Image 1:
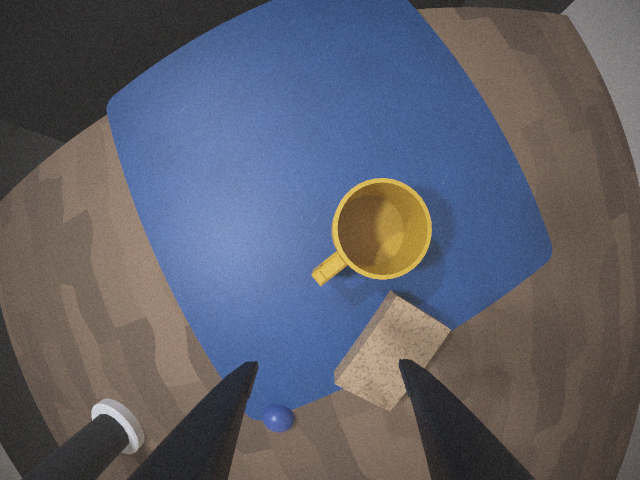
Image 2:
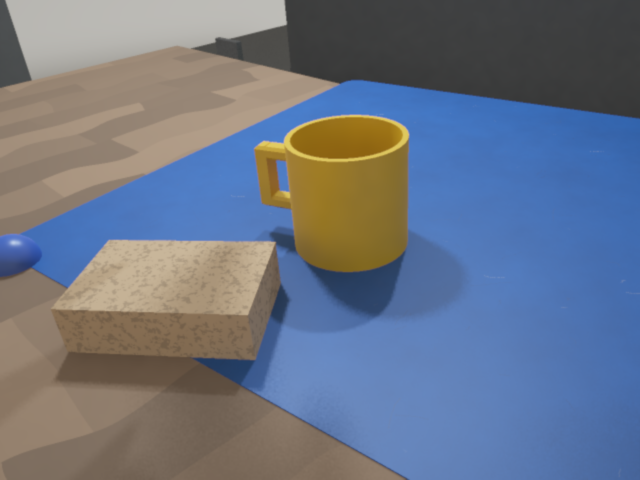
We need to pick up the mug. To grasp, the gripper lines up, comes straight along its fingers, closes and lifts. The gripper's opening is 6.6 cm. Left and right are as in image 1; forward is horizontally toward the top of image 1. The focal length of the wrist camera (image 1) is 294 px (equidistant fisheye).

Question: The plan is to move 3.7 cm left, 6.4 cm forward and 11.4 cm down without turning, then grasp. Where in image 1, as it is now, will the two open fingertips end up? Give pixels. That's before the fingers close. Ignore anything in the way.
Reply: (244, 232) and (323, 230)

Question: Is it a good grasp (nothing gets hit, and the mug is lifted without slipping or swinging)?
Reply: No

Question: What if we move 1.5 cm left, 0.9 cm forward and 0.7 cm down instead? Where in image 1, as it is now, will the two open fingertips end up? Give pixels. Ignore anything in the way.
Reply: (231, 340) and (366, 341)

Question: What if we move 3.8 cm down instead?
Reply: (272, 337) and (383, 336)

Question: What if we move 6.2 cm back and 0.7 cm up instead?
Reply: (264, 466) and (389, 465)

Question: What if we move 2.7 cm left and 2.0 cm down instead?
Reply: (219, 345) and (339, 348)
